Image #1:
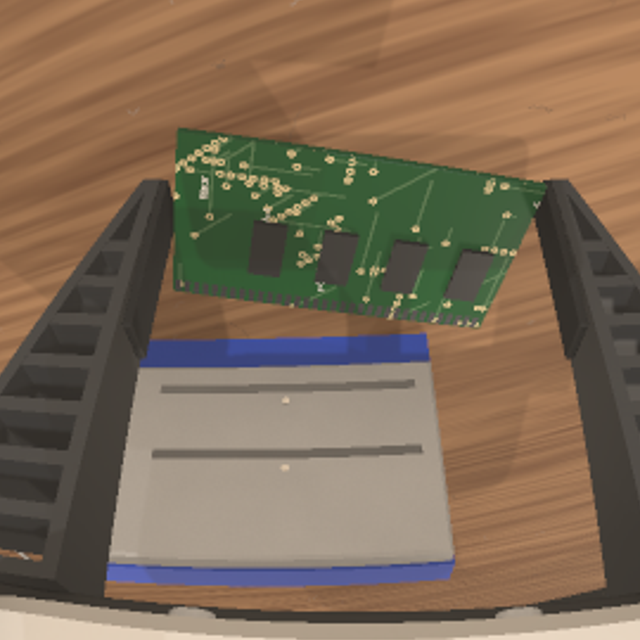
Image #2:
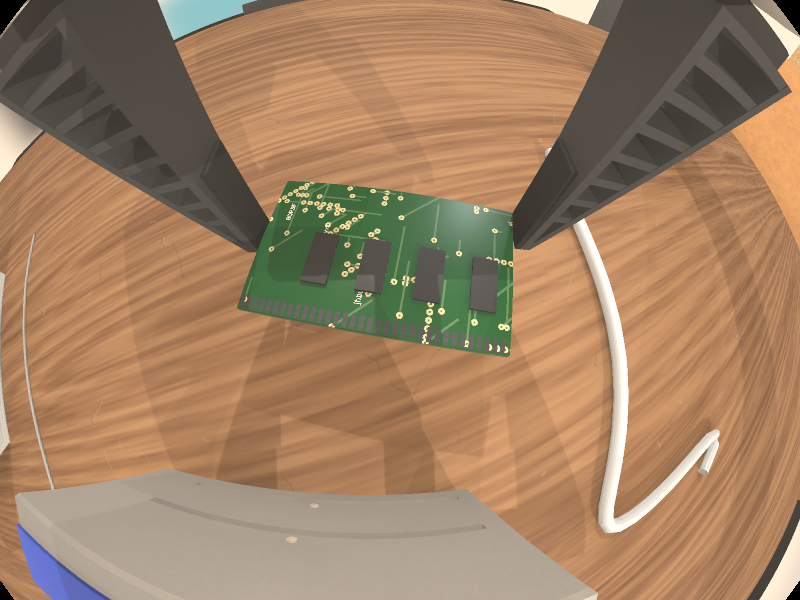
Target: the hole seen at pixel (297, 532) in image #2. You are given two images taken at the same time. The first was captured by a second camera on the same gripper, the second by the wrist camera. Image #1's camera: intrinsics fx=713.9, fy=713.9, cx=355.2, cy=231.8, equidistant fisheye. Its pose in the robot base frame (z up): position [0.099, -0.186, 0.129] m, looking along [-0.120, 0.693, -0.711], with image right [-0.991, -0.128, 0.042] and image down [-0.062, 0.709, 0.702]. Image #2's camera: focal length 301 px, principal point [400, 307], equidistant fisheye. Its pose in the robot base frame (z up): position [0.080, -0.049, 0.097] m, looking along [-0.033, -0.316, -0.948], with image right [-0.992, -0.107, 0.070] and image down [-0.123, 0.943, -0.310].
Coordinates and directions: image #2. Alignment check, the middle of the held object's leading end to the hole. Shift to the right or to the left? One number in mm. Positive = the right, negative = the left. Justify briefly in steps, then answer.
Leading end at [365, 334], hole at [297, 532]
Gap along the axis ≈ 41.7 mm
Pushed straight in, it lands at [368, 511]
Its miss has a component of 72.0 px to the right
Scale that way ≈ 4.87 px/mm
Offset = 72.0 / 4.87 = 14.8 mm
=> -14.8
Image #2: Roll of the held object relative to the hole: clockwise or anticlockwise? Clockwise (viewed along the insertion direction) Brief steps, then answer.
Across its leading end, its midline runs from [242, 310] to [503, 356]
Matched to the hole, that would run from [239, 308] to [501, 357]
So it's rolled about 2° clockwise
=> Clockwise
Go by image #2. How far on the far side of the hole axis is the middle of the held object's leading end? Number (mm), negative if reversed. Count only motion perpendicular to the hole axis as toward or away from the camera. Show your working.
Image #2: leading end at [365, 334], hole at [297, 532]
Image #1: leading end at [329, 309], hole at [285, 453]
Let g be the gap along the axis, d the offset away from image #2's camera, and s the offset to the right in image #2
s ≈ 14.8 mm
In image #2 it looks 41.9 mm out along the axis: 0.91 g + 0.41 d - 0.05 s = 41.9
In image #1 it looks 29.6 mm out along the axis: 0.47 g + 0.88 d - 0.02 s = 29.6
Solving: g = 41.5 mm, d = 11.8 mm
=> +11.8
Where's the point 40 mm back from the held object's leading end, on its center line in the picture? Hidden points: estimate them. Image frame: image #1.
[365, 168]
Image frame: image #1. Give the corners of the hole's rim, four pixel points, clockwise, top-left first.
[153, 449], [420, 444], [421, 453], [152, 458]
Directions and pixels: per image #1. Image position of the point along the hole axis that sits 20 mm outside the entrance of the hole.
[278, 414]
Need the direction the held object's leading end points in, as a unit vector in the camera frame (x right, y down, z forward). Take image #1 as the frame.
[-0.19, 0.71, 0.68]
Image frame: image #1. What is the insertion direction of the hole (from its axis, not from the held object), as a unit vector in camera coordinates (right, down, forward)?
[0.00, 0.71, 0.70]
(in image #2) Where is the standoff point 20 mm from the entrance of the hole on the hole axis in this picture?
[292, 432]
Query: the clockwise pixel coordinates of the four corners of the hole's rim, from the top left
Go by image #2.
[149, 500], [156, 497], [480, 523], [485, 528]
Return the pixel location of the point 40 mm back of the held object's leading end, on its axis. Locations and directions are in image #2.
[395, 199]
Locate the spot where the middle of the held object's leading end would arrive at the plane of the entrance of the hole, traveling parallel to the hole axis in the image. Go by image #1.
[334, 407]
